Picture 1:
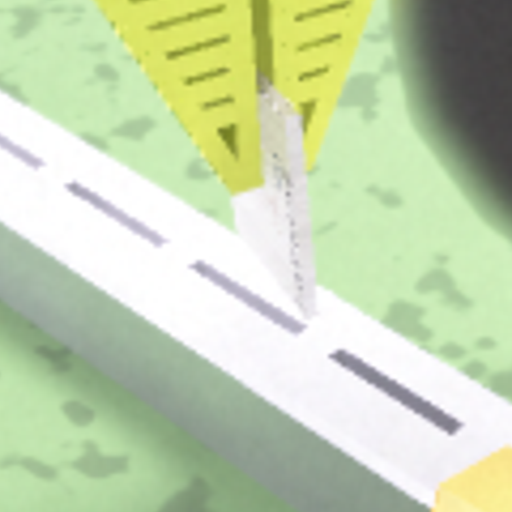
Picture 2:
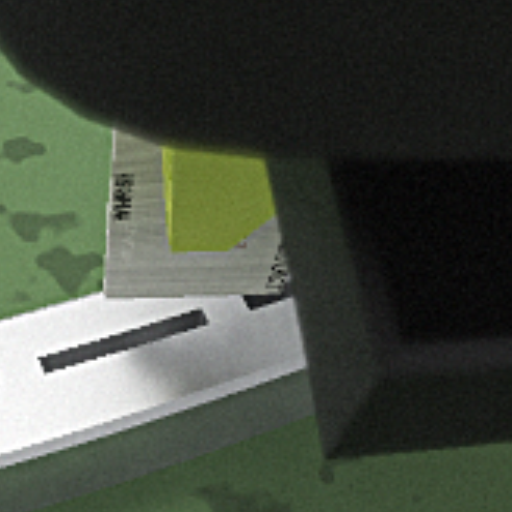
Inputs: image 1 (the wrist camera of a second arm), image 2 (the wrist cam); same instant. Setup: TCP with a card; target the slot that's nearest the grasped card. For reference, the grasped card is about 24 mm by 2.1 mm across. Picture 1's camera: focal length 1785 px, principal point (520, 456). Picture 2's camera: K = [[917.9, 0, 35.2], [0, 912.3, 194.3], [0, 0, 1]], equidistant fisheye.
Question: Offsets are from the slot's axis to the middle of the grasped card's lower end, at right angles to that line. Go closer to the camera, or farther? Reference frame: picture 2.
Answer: Closer.
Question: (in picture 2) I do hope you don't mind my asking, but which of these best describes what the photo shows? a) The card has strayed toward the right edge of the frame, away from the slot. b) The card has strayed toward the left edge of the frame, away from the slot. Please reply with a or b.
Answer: a
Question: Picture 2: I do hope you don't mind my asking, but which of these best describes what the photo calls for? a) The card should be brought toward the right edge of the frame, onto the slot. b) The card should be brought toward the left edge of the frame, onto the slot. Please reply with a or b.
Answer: b
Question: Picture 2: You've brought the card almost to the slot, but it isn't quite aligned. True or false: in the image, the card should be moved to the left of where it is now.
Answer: True
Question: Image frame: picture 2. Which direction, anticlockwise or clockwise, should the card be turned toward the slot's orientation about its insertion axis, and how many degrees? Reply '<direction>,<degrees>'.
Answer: anticlockwise,18
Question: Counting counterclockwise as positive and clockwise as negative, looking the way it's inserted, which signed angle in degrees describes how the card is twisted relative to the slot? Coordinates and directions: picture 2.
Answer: -18°
